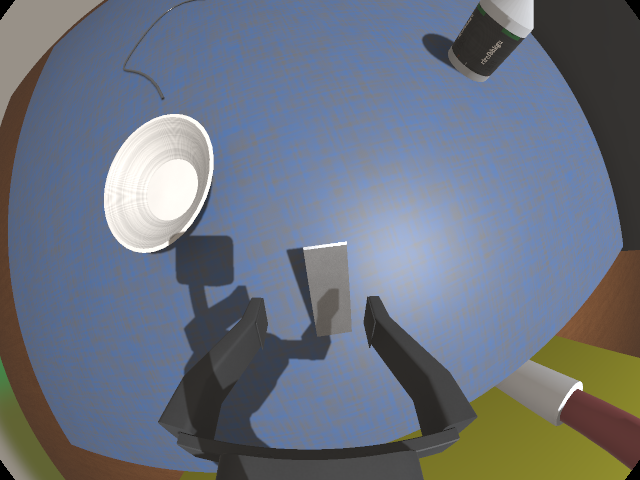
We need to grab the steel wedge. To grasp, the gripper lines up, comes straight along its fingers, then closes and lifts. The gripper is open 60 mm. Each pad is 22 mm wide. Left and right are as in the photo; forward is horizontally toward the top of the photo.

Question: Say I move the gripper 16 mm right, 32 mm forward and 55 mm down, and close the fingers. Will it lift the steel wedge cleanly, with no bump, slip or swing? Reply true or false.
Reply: true

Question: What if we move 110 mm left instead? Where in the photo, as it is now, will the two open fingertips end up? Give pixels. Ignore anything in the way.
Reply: (128, 297) and (192, 305)

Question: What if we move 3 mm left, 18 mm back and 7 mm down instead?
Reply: (264, 335) and (358, 334)

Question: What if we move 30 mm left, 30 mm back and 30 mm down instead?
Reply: (236, 339) and (315, 341)

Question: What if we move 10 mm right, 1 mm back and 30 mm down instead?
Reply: (288, 304) and (370, 302)
